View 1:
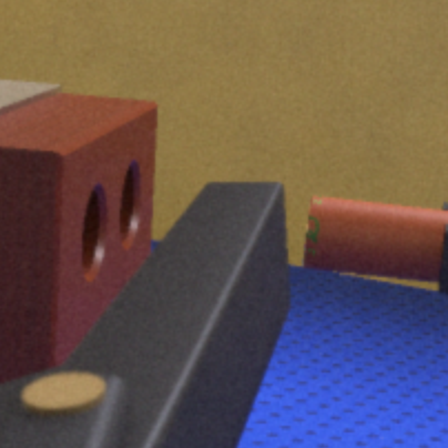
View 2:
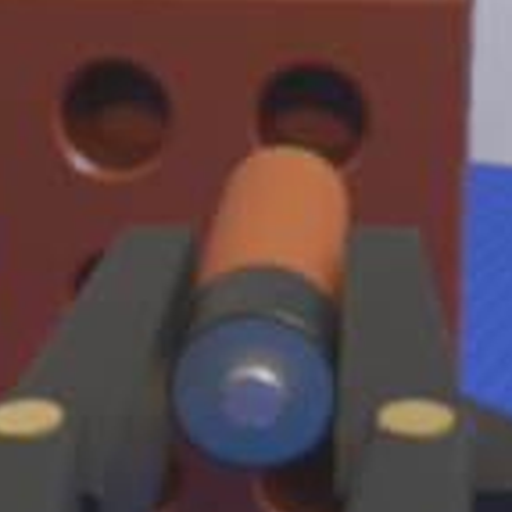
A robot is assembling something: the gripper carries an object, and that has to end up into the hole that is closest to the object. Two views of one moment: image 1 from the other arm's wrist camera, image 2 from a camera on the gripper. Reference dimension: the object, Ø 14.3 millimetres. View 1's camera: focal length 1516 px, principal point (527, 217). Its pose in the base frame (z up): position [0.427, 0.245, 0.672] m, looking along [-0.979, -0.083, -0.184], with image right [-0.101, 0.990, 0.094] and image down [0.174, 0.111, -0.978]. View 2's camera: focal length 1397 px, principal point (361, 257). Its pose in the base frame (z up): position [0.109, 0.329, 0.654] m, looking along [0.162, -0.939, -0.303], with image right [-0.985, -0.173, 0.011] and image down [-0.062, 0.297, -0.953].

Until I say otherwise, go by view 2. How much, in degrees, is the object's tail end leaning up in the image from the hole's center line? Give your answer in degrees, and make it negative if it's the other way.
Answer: -2
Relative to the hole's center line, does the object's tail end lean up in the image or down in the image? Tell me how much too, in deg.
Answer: Down, 2°
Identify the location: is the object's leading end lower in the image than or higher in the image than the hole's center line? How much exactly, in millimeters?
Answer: Lower, 2.3 mm
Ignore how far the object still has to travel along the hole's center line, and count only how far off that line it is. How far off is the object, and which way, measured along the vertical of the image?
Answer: 2.3 mm toward the bottom
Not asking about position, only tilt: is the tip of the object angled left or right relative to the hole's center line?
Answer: Left
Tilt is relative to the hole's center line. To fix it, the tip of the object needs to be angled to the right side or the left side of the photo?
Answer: It needs to be angled to the right side.
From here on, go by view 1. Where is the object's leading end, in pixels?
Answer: (307, 232)
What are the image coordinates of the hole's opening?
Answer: (130, 204)
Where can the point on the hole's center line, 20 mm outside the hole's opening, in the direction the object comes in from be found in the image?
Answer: (234, 214)
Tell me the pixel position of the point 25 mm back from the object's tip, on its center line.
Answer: (435, 246)
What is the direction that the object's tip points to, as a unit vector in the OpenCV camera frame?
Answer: [-0.99, -0.11, -0.09]
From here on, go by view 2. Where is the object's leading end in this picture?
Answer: (285, 206)
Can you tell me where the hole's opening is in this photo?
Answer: (309, 123)
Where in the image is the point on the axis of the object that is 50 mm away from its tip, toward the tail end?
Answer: (253, 393)
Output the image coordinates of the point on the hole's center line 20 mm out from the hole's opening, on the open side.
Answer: (296, 158)
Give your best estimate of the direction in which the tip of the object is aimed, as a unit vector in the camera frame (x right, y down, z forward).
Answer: [0.00, -0.34, 0.94]
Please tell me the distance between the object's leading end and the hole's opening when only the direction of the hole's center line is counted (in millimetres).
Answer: 34.1 mm
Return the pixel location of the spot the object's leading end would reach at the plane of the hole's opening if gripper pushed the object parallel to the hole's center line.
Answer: (309, 140)
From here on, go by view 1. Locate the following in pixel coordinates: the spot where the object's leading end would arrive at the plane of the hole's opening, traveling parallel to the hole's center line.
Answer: (130, 216)
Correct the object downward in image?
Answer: No
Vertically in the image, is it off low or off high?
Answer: Low
